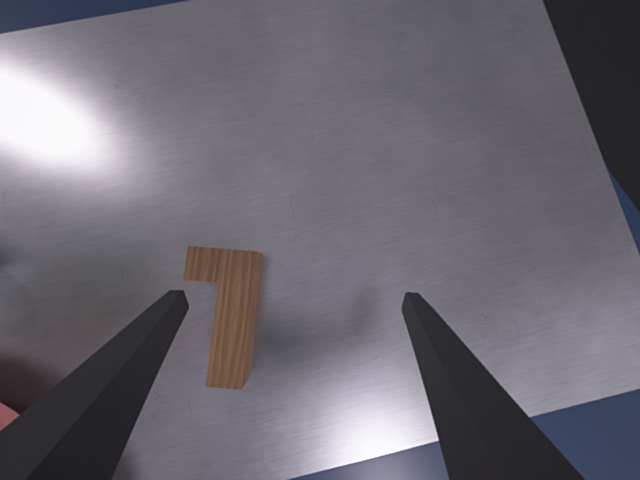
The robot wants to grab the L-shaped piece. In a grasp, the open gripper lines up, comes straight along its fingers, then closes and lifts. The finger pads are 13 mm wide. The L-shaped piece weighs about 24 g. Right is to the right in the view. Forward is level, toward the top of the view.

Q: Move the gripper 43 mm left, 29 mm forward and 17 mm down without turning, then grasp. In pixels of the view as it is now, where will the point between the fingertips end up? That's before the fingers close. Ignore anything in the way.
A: (222, 242)

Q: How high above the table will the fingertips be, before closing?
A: 33 mm

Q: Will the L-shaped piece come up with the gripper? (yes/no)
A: no
